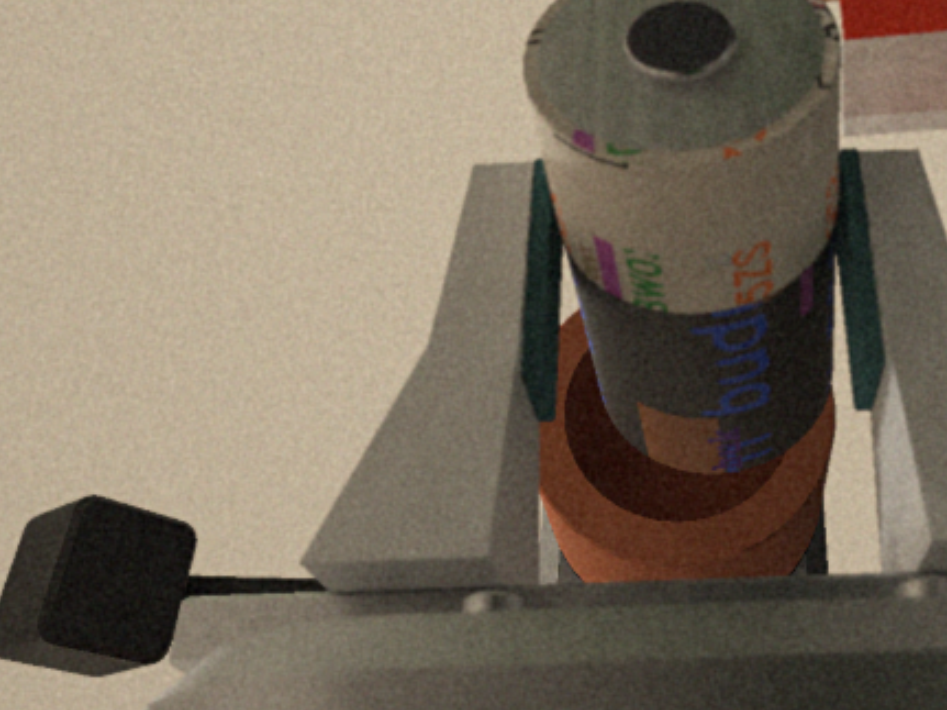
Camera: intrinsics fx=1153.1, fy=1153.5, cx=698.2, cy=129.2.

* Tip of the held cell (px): x=715, y=366
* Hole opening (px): x=679, y=406
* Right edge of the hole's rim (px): x=793, y=401
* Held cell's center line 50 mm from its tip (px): x=688, y=119
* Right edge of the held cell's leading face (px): x=832, y=358
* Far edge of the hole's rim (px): x=675, y=304
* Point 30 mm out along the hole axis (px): x=672, y=312
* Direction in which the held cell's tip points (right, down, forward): [0.07, 0.69, 0.72]
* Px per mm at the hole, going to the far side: 6.2
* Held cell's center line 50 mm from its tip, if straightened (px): x=713, y=158
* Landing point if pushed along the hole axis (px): x=716, y=412

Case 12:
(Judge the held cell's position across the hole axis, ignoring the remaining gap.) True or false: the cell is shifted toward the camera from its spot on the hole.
True

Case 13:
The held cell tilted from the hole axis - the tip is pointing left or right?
Right

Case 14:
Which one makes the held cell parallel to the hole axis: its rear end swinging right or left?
Right

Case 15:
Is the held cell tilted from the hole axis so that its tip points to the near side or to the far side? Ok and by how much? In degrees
Near side, 7°

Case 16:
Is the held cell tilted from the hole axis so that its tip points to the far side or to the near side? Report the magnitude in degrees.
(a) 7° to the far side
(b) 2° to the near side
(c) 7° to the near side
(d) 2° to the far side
c
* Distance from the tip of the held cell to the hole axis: 5.7 mm
